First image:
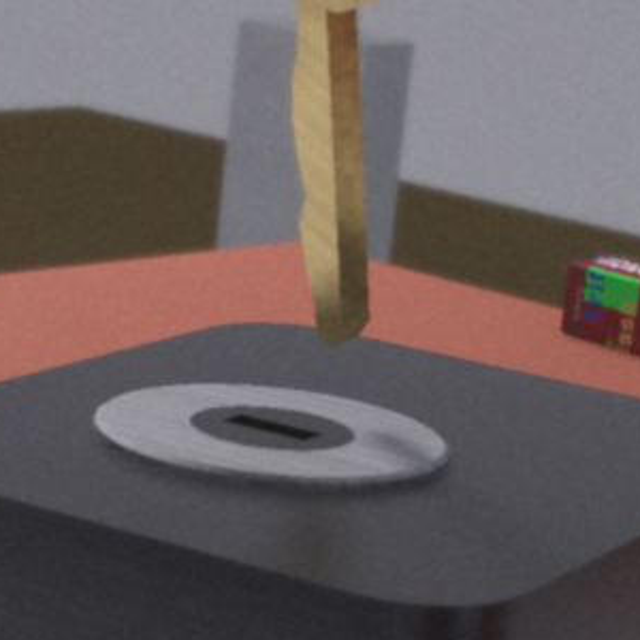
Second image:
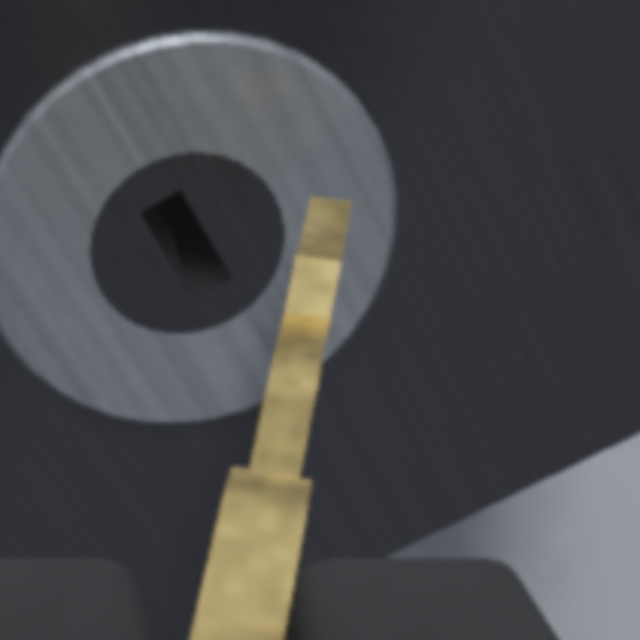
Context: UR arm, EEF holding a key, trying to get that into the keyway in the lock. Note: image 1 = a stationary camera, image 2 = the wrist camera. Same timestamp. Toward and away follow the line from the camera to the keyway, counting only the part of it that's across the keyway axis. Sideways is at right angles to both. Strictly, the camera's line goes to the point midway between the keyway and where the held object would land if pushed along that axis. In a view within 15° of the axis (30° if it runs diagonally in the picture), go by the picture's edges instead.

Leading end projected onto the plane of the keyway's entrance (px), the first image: (328, 409)
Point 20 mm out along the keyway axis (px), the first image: (298, 177)
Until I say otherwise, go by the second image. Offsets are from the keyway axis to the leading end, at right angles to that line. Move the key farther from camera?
Yes
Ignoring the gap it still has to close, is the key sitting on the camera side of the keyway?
Yes
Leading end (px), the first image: (337, 336)
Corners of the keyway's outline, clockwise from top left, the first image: (221, 421), (241, 414), (324, 434), (304, 441)
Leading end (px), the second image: (329, 212)
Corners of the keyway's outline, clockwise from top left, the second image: (139, 212), (180, 188), (233, 278), (193, 300)
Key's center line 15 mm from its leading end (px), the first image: (328, 172)
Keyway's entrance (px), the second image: (186, 246)
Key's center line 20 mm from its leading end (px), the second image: (284, 425)
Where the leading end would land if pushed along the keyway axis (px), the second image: (309, 176)
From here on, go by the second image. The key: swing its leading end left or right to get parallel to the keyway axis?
Left
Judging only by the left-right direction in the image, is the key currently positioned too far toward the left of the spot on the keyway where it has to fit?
No
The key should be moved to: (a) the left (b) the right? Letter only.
a
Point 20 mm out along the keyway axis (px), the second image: (234, 388)
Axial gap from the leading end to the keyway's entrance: 6 mm
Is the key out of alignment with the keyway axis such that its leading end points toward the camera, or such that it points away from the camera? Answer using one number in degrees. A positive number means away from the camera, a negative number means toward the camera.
-4
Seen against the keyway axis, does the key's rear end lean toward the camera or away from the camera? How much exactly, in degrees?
Away, 4°
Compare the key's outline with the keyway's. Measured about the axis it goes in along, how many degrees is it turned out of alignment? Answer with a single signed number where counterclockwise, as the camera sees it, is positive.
-33 degrees
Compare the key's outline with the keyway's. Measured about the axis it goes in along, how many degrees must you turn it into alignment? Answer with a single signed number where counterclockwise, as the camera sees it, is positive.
+33 degrees
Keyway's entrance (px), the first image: (272, 427)
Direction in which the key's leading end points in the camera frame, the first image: [0.08, 0.81, 0.58]
